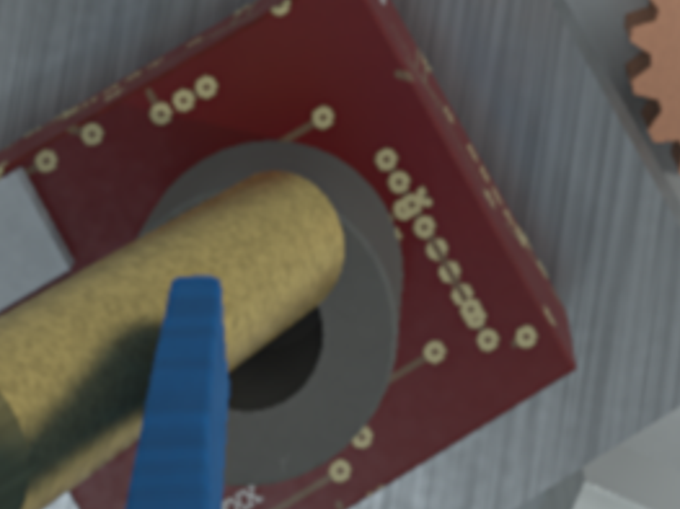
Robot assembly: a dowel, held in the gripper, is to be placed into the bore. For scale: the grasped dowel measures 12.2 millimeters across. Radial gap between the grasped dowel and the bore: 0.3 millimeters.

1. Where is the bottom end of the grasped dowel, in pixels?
(279, 242)

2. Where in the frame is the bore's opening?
(250, 336)

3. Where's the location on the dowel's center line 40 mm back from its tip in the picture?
(4, 422)

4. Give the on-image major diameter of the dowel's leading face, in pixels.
146 px

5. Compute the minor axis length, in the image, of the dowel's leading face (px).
124 px

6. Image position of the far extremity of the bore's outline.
(227, 408)

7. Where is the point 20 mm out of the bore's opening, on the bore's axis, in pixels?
(222, 424)

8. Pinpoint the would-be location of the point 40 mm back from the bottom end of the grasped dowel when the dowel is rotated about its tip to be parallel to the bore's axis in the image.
(222, 421)

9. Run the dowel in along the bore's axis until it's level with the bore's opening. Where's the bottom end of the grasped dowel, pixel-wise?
(282, 231)

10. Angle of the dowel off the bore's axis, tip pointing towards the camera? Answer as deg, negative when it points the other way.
8

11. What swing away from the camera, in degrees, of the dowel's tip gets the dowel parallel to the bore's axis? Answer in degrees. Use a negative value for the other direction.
8

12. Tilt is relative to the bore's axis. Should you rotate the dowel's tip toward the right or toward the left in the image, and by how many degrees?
Toward the left, 20°

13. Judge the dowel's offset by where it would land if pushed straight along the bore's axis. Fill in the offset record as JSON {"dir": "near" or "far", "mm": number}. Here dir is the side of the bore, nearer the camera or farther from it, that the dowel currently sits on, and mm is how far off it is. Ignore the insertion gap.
{"dir": "near", "mm": 9.3}
